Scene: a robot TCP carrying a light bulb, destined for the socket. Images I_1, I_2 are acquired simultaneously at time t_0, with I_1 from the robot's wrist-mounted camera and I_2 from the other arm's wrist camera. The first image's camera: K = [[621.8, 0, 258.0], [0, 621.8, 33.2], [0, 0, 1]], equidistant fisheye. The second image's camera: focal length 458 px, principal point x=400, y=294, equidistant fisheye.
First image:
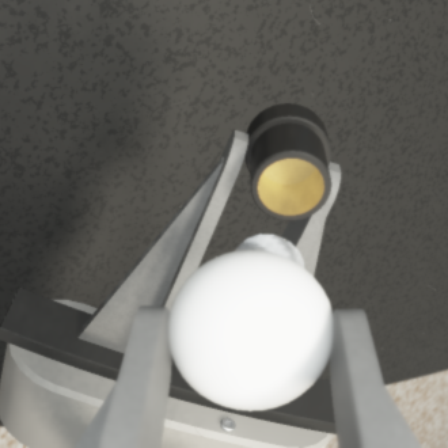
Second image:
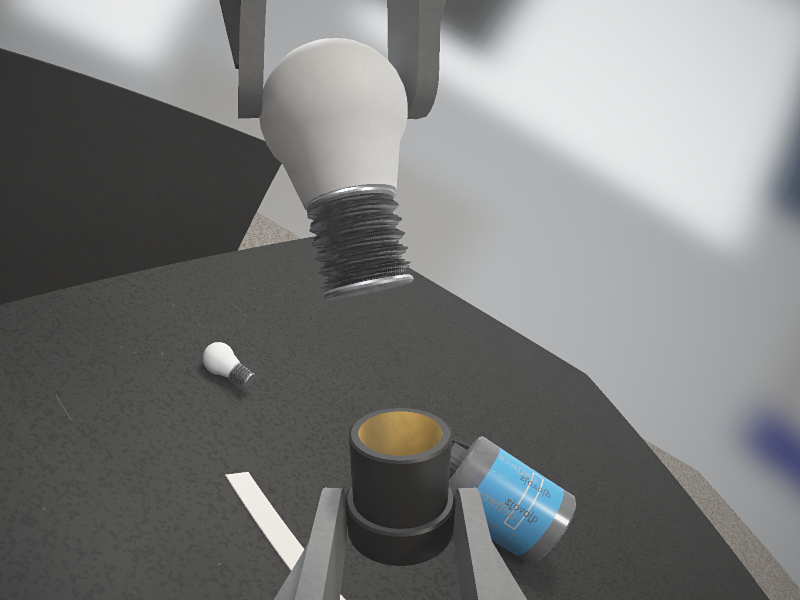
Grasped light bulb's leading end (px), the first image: x=266, y=268
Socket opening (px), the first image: x=291, y=187
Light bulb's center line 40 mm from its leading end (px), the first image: x=241, y=364
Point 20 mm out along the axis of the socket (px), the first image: x=296, y=239
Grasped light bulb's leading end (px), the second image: x=369, y=291
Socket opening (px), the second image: x=400, y=431
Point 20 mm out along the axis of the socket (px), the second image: x=400, y=323
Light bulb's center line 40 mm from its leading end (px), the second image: x=322, y=53
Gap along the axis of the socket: 26.3 mm
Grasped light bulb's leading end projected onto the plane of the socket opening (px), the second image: x=372, y=444
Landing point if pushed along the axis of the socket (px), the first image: x=265, y=195
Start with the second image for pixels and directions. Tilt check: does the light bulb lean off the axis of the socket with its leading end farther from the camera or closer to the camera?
Closer
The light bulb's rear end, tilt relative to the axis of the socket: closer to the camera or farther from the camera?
Farther
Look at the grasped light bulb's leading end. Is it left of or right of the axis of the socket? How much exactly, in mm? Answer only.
Left, 4.7 mm
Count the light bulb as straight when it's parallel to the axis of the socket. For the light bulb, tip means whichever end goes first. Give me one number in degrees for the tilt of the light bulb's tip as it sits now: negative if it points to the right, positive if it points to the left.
-11°
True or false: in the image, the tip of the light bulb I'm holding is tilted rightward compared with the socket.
True
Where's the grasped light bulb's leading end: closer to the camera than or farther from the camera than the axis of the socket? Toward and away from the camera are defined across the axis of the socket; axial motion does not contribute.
Closer
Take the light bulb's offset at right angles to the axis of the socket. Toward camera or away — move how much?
3.8 mm away from the camera.
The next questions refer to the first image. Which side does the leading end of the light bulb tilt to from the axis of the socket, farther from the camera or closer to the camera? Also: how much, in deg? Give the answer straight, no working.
Farther, 20°
